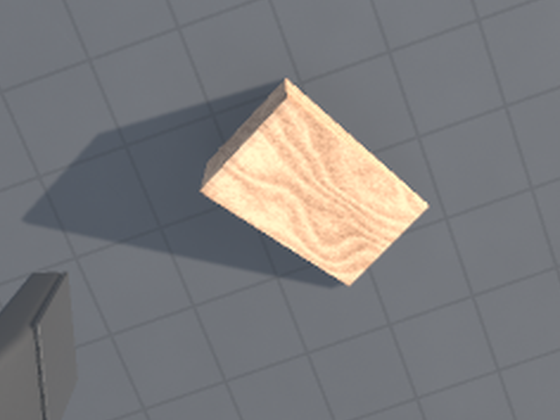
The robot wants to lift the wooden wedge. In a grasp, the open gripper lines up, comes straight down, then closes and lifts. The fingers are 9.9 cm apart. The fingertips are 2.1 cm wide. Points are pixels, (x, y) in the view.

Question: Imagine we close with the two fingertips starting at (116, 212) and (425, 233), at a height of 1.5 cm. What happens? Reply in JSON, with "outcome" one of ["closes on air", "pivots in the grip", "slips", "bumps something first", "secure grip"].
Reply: {"outcome": "slips"}
